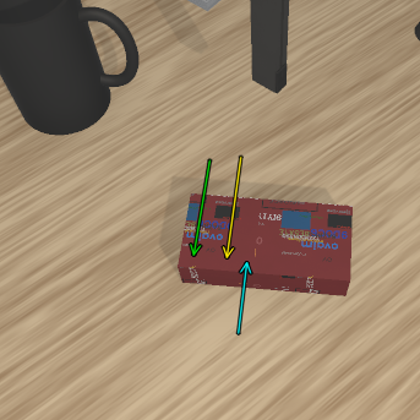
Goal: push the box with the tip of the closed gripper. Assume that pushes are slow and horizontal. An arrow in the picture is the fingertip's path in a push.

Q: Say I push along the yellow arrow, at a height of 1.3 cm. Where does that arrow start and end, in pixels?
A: From [240, 156] to [227, 257]

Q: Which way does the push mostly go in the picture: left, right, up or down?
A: down

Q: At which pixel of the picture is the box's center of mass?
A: [267, 244]

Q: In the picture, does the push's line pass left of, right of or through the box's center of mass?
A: Left of it

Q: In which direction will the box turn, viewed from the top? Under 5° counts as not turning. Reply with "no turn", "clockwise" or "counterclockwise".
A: counterclockwise
